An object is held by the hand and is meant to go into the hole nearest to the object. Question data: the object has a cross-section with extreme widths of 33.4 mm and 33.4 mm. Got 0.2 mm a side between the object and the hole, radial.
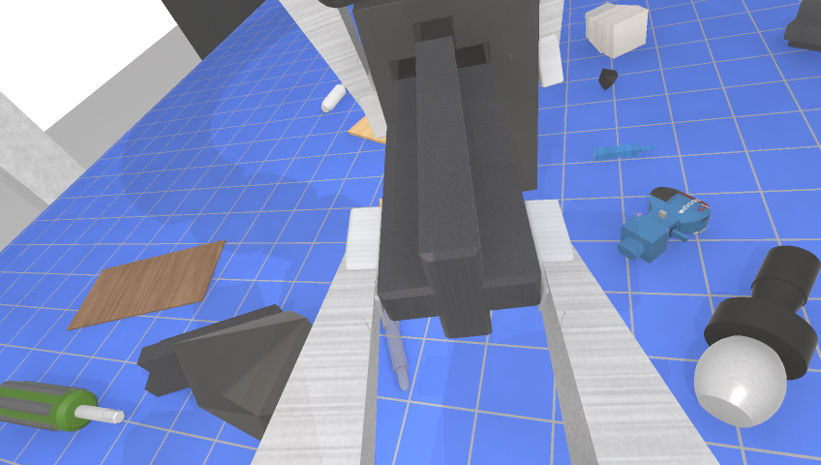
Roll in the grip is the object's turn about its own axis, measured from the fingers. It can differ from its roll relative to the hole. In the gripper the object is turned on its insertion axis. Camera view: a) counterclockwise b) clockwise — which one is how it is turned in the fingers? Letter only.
a

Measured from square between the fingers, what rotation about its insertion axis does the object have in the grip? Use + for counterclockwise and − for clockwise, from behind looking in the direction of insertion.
8.0°
